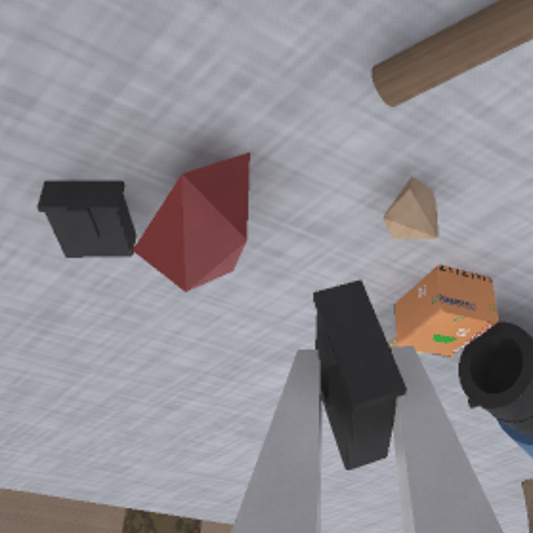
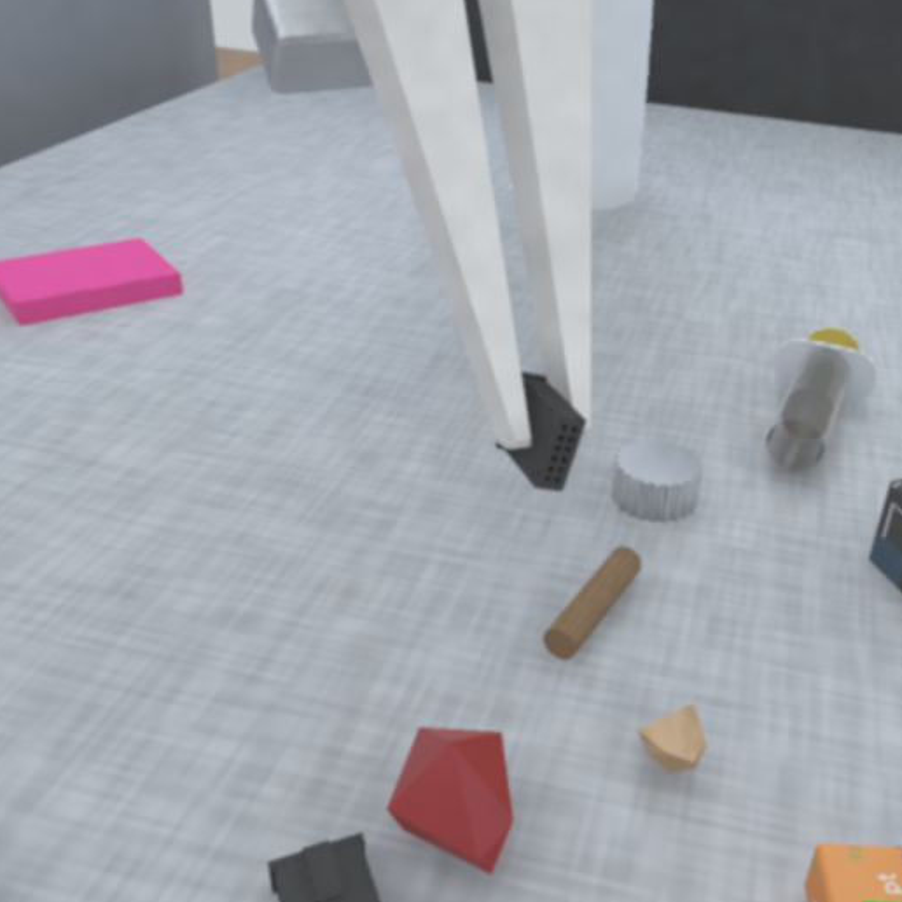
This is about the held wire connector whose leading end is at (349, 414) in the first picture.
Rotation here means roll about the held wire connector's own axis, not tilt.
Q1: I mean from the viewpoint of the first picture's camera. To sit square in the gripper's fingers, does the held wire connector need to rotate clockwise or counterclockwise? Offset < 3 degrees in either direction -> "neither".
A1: clockwise
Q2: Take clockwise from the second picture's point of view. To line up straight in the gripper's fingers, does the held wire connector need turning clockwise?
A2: no
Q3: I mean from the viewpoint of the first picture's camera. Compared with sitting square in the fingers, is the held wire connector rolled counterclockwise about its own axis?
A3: yes
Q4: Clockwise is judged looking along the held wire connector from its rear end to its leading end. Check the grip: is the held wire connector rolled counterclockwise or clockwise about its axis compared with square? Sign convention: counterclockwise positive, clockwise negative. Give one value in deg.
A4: 17
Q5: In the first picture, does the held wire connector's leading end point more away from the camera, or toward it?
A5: away
